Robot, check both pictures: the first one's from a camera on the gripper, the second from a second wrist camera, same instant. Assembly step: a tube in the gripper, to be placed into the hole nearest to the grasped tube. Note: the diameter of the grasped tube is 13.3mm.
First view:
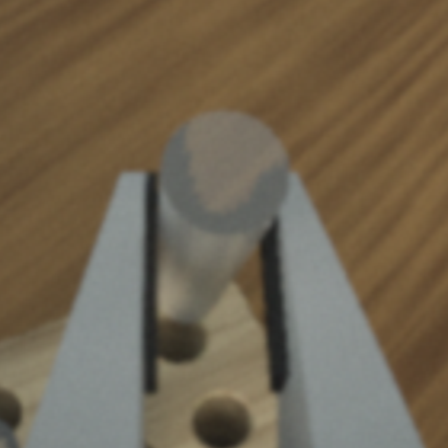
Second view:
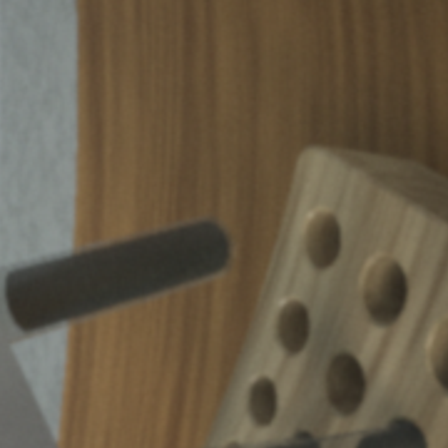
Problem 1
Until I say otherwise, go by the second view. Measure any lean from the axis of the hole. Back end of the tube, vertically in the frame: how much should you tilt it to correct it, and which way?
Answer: 12.5°, up
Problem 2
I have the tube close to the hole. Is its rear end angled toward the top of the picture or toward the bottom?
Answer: Bottom
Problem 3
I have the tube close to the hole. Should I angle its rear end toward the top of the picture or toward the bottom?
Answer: Top
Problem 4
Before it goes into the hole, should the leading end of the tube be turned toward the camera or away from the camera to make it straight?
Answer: toward
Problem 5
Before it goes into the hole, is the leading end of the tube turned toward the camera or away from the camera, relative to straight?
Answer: away
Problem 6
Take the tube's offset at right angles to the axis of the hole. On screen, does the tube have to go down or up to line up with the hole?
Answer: Up
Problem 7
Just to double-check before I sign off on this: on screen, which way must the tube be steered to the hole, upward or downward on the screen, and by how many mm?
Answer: Upward, 2.1 mm
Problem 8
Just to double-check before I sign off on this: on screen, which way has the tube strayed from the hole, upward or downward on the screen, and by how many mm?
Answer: Downward, 2.1 mm
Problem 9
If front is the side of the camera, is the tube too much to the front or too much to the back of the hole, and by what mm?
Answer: Too much to the front, 4.5 mm.
